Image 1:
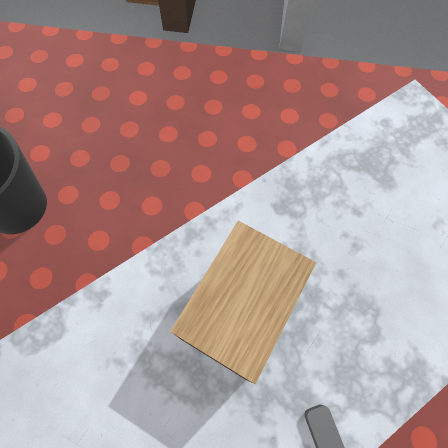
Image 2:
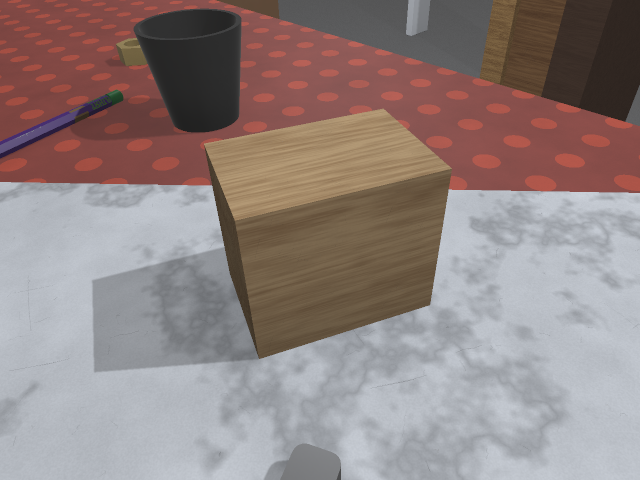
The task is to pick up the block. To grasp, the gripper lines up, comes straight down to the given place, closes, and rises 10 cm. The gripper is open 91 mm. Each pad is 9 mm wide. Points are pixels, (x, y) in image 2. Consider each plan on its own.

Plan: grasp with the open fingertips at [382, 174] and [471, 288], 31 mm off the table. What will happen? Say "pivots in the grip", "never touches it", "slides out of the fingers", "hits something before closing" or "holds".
slides out of the fingers

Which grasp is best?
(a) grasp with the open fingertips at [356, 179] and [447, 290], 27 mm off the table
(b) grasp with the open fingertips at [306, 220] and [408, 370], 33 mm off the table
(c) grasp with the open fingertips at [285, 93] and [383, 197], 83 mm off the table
(a)

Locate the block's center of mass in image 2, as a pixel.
[323, 229]

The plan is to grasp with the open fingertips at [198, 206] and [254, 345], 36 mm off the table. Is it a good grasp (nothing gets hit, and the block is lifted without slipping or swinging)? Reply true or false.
false

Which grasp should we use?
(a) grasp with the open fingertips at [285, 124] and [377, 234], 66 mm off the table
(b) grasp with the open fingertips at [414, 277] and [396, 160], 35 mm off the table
(a)

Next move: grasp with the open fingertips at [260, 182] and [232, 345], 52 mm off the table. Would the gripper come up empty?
Yes.

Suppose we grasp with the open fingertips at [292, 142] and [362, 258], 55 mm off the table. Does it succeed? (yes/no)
yes

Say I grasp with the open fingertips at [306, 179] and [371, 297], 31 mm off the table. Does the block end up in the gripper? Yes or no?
Yes

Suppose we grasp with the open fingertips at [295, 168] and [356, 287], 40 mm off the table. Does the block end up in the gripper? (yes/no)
yes

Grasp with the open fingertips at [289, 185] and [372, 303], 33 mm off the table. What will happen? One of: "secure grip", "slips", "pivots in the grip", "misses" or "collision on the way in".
secure grip
